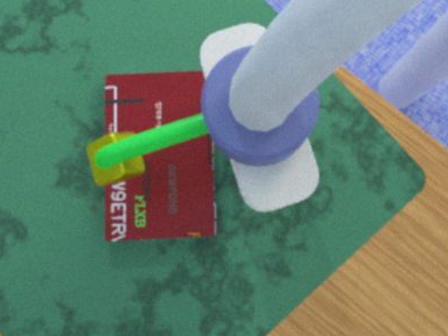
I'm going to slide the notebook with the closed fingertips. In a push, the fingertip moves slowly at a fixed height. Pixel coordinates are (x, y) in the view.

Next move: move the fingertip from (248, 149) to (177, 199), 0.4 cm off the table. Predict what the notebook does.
It slides, and turns clockwise by about 25° (seen from above).
